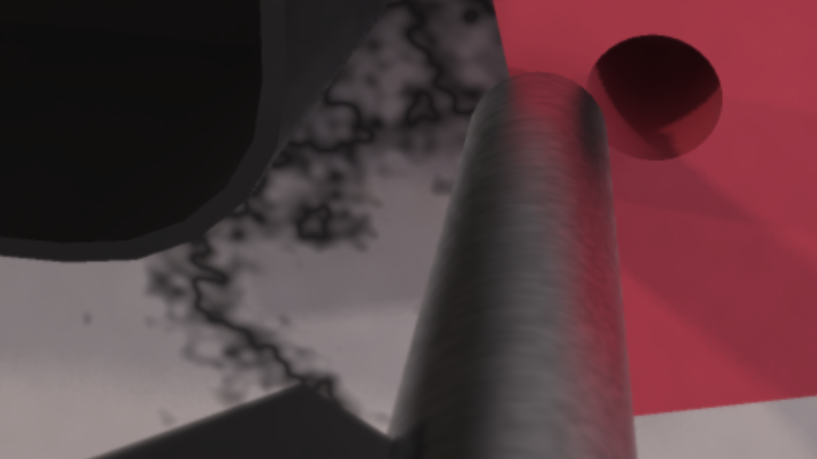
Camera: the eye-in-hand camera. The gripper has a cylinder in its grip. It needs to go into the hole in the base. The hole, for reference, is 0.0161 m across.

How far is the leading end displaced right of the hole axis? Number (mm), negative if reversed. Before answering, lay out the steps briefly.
Leading end at [538, 138], hole at [653, 98]
Gap along the axis ≈ 4.8 mm
Pushed straight in, it lands at [543, 120]
Its miss has a component of 102.4 px left
Scale that way ≈ 8.59 px/mm
Offset = 102.4 / 8.59 = 11.9 mm
Final answer: -11.9

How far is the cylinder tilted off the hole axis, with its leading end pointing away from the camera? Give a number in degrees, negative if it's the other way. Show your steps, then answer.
Leading end at [538, 138]
50 mm back along its center line: [522, 332]
If it were straight, that would be at [451, 414]
The difference has a component of 87.6 px towards the camera
At about 10.67 px/mm, that's 87.6 / 10.67 = 8.2 mm
Its rear end leans asin(8.2 / 50) = 9° that way, so its leading end points away from the camera
Final answer: 9

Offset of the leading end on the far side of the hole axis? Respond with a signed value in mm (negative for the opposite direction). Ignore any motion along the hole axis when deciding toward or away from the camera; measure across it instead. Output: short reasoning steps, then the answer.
Leading end at [538, 138], hole at [653, 98]
Gap along the axis ≈ 4.8 mm
Pushed straight in, it lands at [543, 120]
Its miss has a component of 45.1 px away from the camera
Scale that way ≈ 7.76 px/mm
Offset = 45.1 / 7.76 = 5.8 mm
Final answer: 5.8

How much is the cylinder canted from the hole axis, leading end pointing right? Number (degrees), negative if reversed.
-5
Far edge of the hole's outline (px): [639, 158]
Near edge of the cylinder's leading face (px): [551, 73]
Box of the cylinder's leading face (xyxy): [468, 71, 607, 203]
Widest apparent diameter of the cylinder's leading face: 139 px
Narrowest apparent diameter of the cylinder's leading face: 131 px
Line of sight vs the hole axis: 24 deg
